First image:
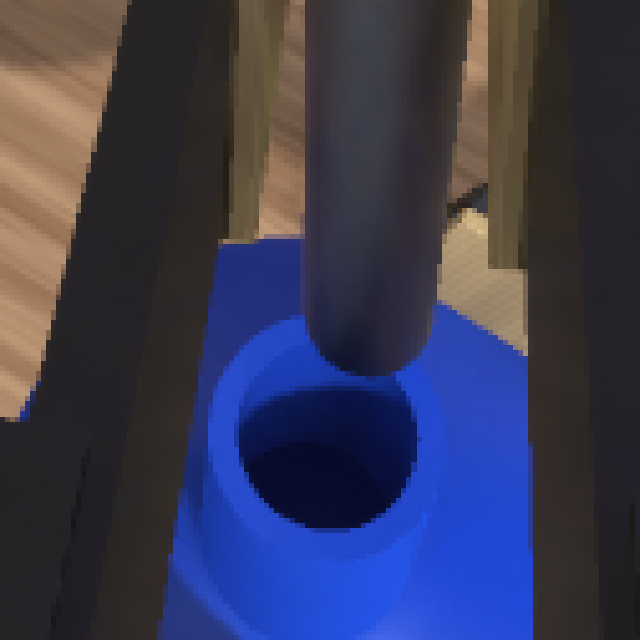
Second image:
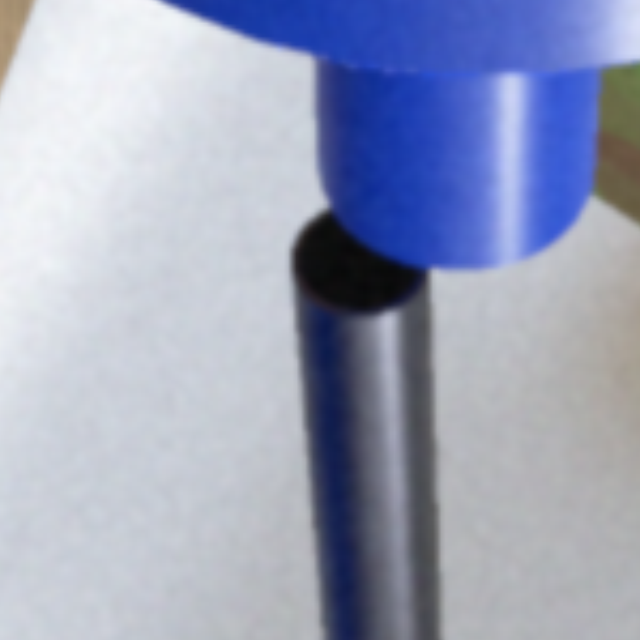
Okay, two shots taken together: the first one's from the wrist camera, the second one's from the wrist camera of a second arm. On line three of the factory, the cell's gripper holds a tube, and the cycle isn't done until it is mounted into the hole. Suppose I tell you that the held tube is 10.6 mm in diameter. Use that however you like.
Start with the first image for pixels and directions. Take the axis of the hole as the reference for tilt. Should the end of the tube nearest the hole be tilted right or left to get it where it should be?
left

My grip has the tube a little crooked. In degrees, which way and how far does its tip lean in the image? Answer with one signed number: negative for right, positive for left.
-2.8°

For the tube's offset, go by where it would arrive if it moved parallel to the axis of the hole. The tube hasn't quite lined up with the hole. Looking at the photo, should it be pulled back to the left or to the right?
It should be pulled back to the left.

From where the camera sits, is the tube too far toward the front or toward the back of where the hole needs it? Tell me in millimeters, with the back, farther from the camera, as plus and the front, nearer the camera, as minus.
+7 mm

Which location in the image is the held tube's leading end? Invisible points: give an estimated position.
(368, 310)

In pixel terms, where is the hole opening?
(327, 434)

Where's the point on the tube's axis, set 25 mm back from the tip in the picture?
(375, 199)

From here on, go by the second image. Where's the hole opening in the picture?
(454, 159)

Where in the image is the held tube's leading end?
(359, 258)

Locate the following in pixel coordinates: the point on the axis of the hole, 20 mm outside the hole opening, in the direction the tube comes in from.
(452, 343)

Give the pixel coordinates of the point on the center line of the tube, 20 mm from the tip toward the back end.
(369, 419)

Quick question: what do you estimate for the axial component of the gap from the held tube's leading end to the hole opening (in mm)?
12 mm

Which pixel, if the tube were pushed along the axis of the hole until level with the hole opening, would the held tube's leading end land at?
(357, 145)

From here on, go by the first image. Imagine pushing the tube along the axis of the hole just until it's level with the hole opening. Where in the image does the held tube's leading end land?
(358, 355)

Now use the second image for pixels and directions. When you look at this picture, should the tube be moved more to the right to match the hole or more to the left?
right

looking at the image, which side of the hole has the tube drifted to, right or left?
left
